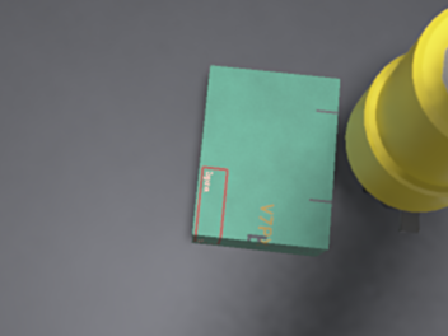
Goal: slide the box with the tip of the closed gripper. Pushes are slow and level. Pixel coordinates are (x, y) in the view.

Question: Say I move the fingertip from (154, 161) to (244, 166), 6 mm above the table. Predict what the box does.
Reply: It slides along with almost no turn.
